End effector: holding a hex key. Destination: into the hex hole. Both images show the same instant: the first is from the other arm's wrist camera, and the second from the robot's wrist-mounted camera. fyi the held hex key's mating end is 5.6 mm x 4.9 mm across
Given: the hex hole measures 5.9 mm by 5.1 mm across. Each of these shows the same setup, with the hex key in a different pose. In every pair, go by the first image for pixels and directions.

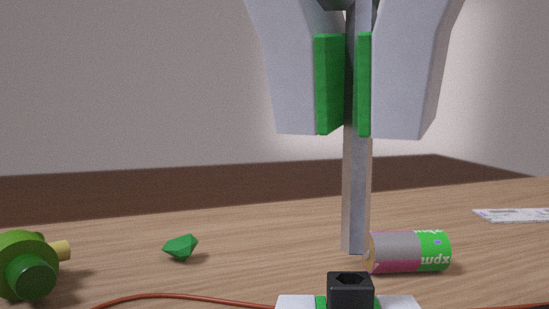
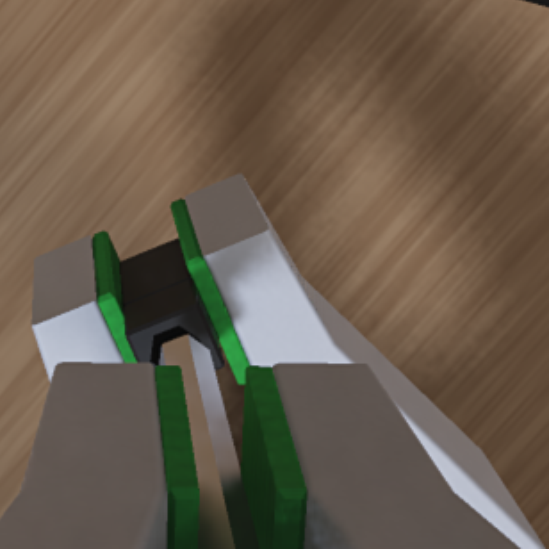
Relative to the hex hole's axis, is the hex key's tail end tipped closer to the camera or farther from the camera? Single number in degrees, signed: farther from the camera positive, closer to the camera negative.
0
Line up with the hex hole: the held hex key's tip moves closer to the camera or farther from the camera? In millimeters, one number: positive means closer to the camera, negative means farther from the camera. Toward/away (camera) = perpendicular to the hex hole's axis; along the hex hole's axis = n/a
+1.3
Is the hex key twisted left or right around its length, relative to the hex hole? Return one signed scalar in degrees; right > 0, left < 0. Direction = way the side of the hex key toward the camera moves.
-1
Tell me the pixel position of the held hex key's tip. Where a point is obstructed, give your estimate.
(354, 251)
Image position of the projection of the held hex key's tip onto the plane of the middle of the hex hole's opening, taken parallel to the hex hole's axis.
(353, 276)

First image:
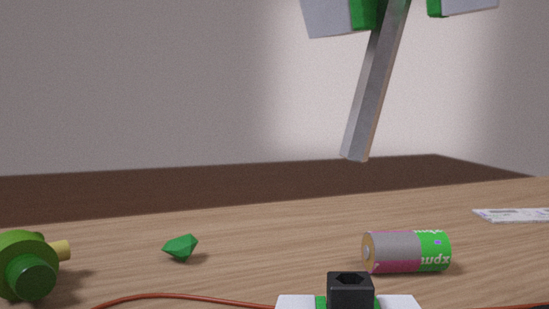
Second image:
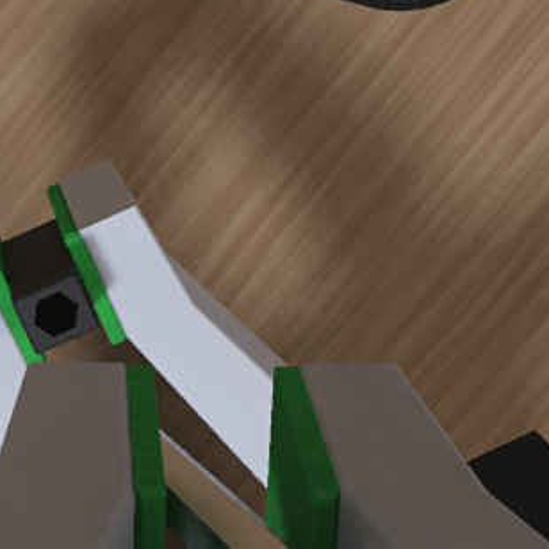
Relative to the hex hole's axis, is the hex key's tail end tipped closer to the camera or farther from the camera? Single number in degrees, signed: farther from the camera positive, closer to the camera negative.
+2
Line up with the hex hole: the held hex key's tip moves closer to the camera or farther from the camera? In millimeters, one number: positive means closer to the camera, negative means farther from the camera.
+1.1
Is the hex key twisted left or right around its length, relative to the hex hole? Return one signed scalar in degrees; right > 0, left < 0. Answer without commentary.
-1
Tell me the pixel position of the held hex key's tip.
(352, 159)
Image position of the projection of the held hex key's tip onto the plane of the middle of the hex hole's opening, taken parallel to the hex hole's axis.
(349, 276)

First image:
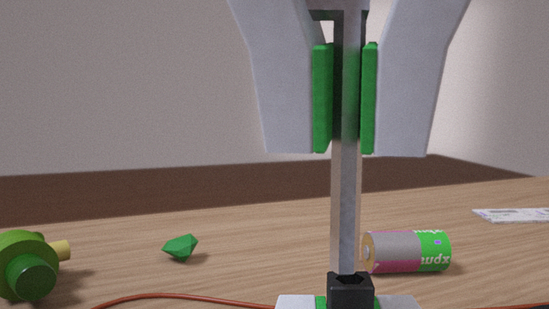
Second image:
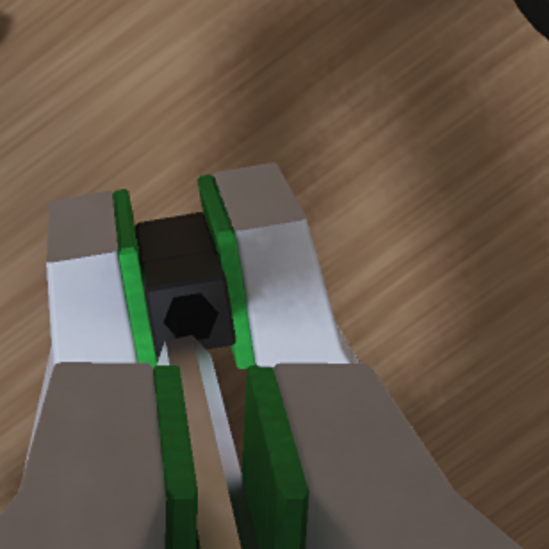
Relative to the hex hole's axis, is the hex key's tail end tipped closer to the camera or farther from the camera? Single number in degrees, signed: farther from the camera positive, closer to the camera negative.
0
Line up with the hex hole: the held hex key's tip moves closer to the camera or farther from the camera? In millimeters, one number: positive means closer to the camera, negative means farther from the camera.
-3.2
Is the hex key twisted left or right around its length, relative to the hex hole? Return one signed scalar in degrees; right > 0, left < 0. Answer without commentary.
+3
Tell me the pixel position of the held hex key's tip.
(344, 270)
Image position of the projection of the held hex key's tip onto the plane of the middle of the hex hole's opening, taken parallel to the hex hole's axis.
(343, 285)

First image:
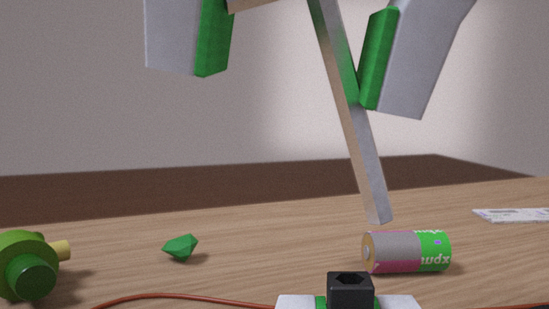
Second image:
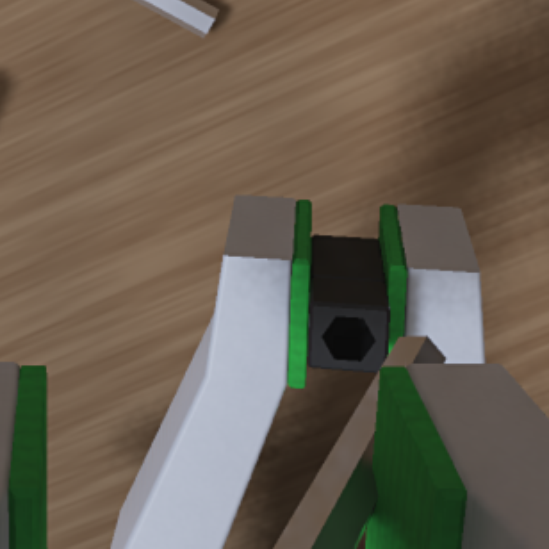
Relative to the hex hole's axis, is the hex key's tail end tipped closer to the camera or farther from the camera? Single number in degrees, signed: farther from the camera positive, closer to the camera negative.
-5
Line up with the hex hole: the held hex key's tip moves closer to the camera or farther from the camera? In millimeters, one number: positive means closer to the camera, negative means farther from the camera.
+4.4
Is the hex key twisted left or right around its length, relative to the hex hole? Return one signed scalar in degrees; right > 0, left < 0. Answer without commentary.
+15
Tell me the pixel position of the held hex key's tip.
(381, 220)
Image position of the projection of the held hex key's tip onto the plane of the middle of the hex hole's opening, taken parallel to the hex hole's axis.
(379, 271)
